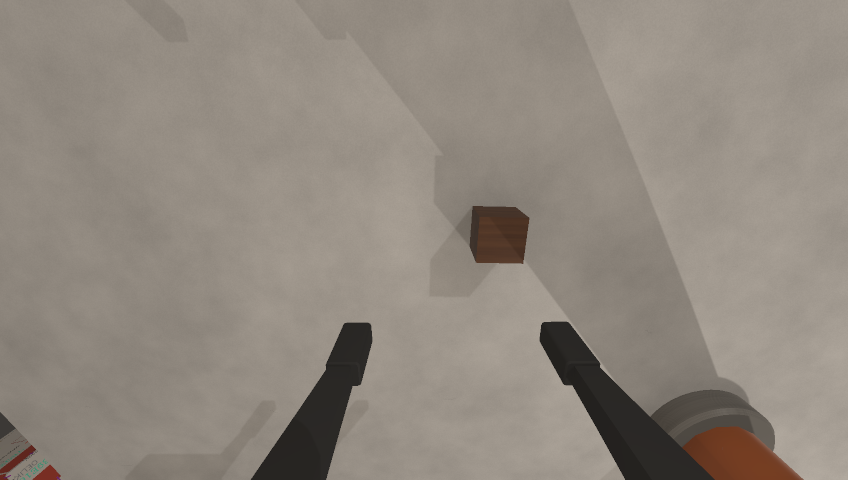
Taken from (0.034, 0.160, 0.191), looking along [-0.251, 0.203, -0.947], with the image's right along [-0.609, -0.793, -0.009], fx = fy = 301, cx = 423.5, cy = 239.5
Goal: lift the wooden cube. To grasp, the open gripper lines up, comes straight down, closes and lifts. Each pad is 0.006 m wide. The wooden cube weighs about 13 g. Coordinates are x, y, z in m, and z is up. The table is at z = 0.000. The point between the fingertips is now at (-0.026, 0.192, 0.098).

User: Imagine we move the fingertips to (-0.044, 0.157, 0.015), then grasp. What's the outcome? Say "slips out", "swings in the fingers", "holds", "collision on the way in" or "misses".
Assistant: holds

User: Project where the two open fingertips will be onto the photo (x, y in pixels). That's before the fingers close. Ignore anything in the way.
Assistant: (457, 241) and (556, 240)

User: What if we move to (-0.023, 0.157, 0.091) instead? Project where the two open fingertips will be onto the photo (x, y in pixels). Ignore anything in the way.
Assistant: (443, 265) and (614, 264)

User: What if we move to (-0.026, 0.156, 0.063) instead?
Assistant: (446, 244) and (583, 243)

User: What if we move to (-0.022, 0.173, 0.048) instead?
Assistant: (412, 246) and (533, 246)
